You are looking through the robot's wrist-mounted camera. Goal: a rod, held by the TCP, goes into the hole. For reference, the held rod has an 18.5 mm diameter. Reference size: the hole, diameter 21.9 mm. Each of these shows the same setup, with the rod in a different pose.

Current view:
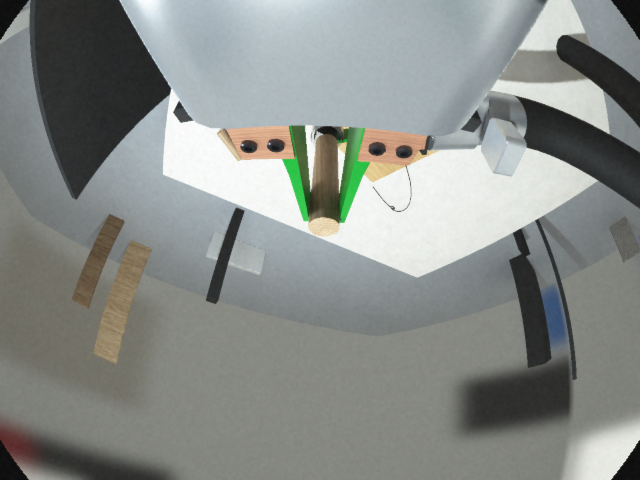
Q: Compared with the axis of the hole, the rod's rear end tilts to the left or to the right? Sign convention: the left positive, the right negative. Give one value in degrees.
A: 0

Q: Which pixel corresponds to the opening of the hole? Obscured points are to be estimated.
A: (327, 138)

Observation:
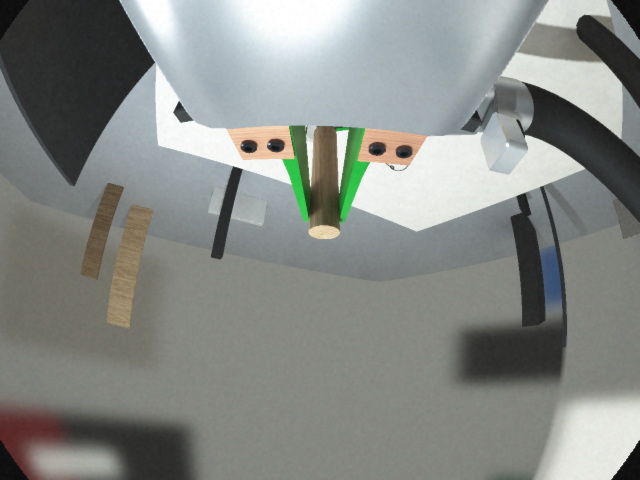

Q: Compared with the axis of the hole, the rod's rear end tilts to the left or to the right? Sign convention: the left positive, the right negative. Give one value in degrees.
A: 0

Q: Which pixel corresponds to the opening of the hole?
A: (319, 133)

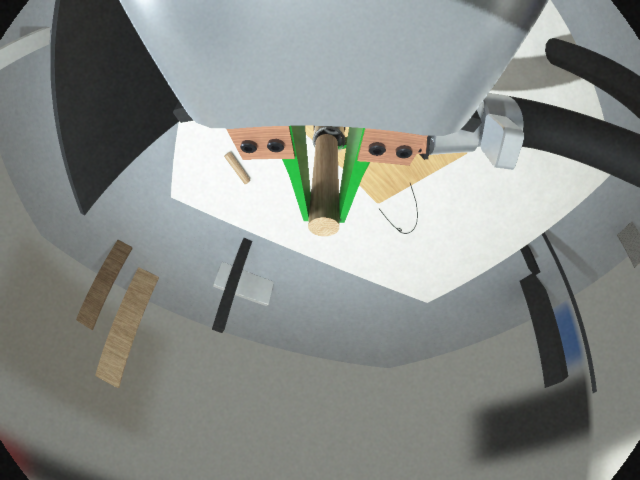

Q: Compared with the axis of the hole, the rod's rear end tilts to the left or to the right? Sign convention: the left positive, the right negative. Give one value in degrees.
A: -1

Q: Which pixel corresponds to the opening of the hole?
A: (328, 141)

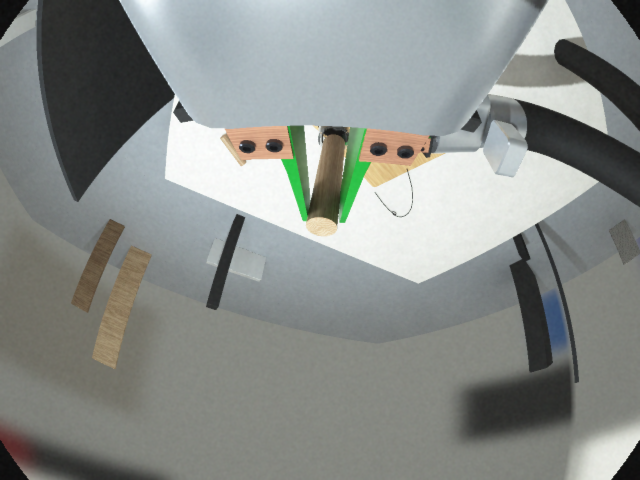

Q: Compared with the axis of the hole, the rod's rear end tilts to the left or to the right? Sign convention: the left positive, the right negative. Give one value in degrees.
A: 5

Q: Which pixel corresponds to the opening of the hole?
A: (334, 140)

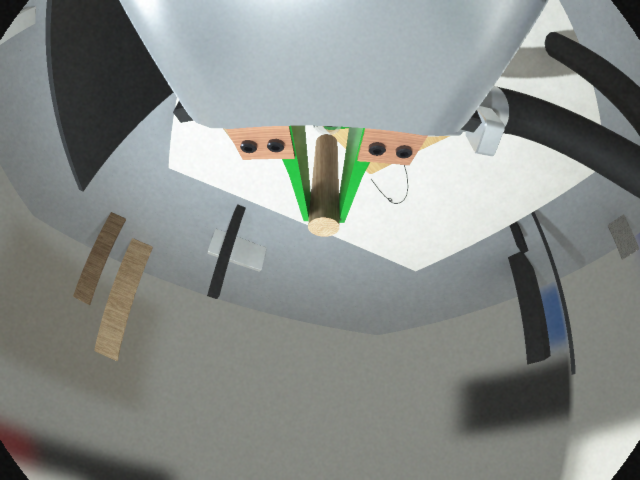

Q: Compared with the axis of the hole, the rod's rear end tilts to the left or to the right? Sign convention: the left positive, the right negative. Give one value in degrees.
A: 0

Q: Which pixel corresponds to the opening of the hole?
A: (327, 123)

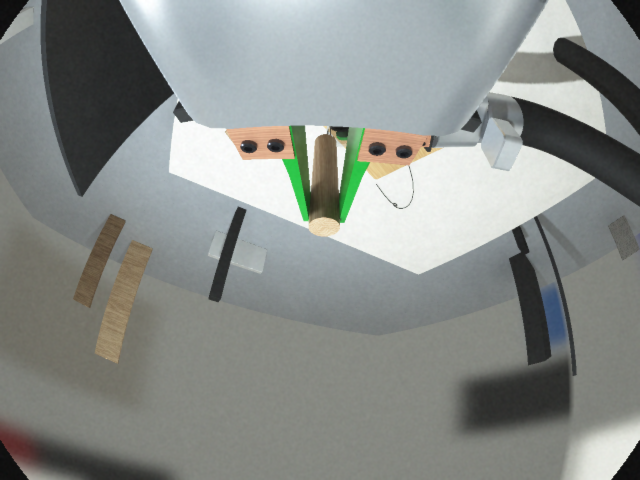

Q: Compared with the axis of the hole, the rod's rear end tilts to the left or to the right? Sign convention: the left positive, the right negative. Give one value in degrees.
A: -1

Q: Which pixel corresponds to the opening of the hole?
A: (342, 135)

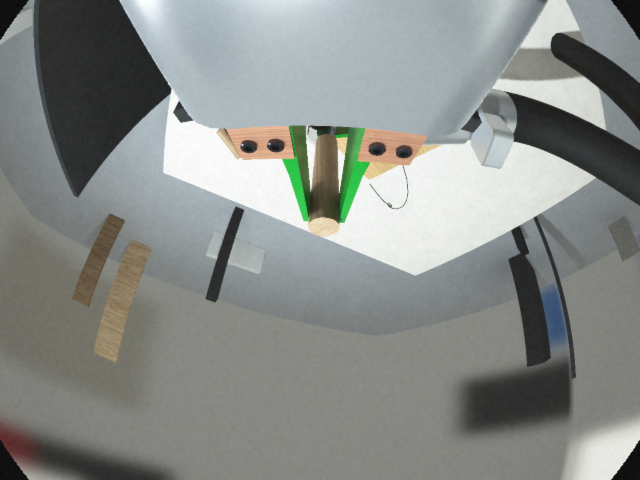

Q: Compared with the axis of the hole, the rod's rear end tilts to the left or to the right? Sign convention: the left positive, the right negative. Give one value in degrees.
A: 0

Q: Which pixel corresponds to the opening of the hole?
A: (319, 133)

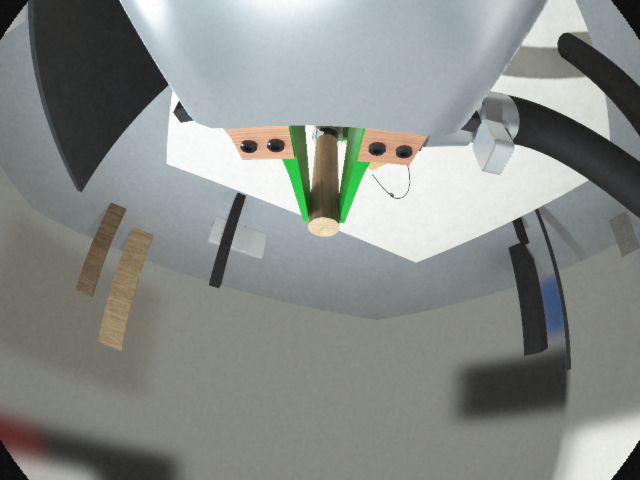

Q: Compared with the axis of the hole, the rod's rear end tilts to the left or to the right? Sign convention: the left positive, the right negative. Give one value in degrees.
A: 0

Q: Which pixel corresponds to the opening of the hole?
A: (327, 138)
